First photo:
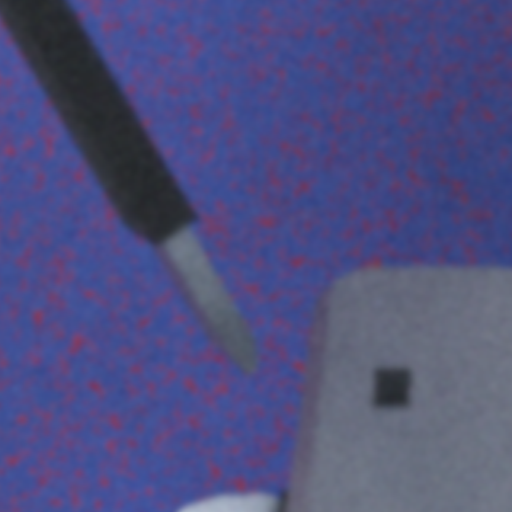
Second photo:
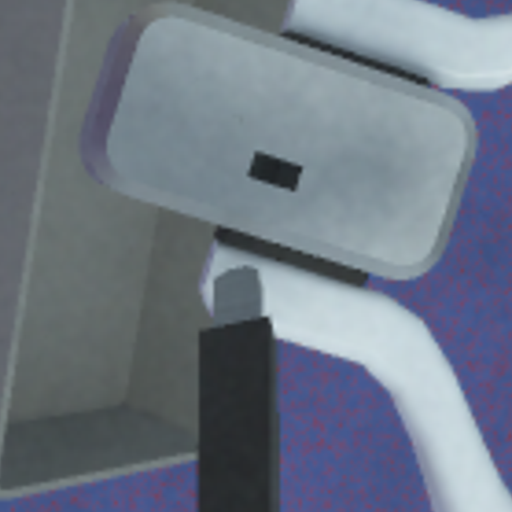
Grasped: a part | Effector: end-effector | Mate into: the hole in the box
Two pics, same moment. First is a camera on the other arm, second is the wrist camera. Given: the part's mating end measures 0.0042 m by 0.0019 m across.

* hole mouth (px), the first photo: [392, 387]
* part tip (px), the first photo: [248, 368]
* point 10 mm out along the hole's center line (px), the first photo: [391, 262]
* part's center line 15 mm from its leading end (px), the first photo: [143, 192]
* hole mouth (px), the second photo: [275, 171]
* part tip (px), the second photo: [238, 271]
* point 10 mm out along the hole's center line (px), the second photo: [294, 174]
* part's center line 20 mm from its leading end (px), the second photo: [238, 383]
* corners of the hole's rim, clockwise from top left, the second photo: [255, 150], [303, 166], [295, 192], [247, 176]
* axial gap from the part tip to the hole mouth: 1.2 mm
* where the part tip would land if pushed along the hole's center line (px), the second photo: [236, 270]
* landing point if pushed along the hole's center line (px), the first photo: [249, 382]
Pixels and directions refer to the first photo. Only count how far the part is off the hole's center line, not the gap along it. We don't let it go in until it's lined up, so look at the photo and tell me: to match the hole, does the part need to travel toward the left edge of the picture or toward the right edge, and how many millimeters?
Toward the right edge, 9.7 mm
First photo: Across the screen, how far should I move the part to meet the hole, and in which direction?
9.7 mm to the right
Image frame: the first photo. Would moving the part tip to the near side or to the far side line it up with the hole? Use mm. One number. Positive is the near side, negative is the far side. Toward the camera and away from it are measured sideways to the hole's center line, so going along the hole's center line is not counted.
+1.4
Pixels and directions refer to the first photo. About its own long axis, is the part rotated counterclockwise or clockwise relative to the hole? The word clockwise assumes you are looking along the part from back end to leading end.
counterclockwise
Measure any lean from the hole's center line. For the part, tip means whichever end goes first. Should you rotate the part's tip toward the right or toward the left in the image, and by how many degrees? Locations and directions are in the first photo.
Toward the left, 25°
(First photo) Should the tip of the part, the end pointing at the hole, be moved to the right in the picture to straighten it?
No
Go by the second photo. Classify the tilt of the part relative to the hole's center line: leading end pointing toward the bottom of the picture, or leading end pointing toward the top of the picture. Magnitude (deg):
23° up
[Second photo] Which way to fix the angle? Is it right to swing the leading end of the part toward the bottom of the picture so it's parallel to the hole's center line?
yes
